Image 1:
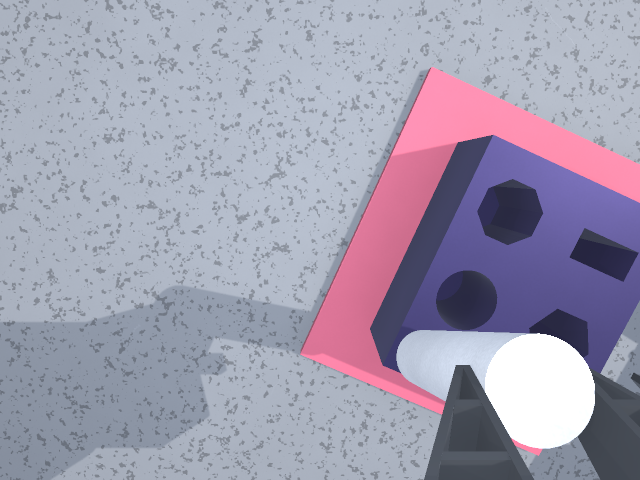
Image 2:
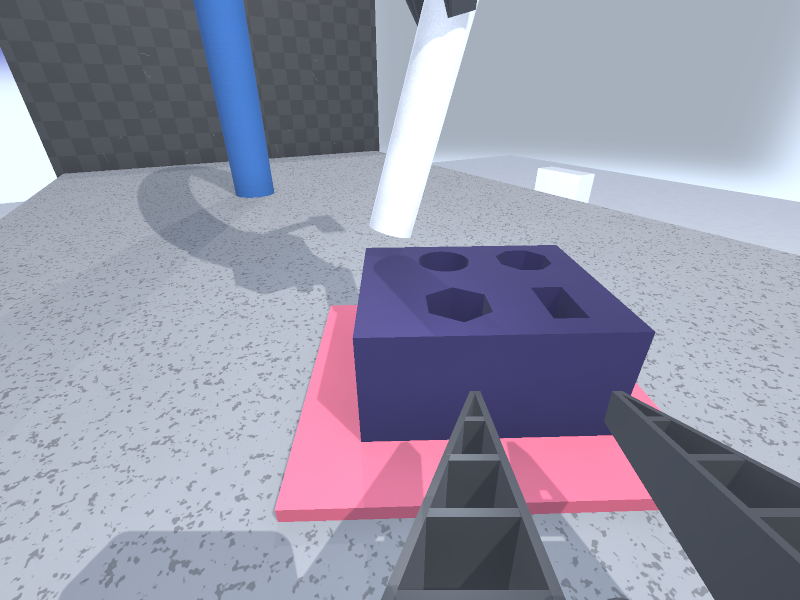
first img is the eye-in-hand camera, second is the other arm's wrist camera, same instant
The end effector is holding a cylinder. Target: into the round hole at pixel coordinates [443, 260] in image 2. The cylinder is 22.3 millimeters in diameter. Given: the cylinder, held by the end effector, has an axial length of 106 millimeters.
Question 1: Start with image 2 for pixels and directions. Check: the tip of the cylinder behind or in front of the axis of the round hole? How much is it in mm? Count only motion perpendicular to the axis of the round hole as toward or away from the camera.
Behind, 8 mm
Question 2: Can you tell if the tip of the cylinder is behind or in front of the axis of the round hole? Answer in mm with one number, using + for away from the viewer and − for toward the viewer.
+8
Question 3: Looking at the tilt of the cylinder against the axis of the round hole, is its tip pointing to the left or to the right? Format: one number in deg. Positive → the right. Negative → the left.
-15
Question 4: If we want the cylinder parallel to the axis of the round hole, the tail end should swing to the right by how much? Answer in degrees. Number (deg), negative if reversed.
-15
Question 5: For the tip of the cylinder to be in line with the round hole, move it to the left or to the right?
Right
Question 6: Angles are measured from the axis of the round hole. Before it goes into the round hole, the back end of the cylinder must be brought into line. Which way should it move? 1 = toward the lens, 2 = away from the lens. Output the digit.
1
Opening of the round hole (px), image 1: (466, 300)
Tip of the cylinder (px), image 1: (423, 357)
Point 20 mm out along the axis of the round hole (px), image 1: (481, 313)
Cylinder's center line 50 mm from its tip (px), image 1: (459, 367)
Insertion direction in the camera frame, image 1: [-0.01, -0.13, 0.99]
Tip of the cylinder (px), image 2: (390, 230)
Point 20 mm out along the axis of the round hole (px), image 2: (445, 223)
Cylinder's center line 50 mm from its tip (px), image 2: (417, 129)
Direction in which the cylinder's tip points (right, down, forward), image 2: [-0.27, 0.90, 0.35]
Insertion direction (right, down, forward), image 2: [0.01, 0.88, 0.48]
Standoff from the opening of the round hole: 13 mm
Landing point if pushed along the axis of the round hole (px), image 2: (390, 254)
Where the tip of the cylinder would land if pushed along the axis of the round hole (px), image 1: (417, 346)
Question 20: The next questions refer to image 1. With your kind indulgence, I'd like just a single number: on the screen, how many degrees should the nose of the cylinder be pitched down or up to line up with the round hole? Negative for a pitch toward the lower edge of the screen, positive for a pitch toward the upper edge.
+17°
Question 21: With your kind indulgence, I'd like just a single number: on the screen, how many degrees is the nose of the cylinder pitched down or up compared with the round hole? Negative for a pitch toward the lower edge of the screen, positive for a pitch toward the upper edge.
-17°
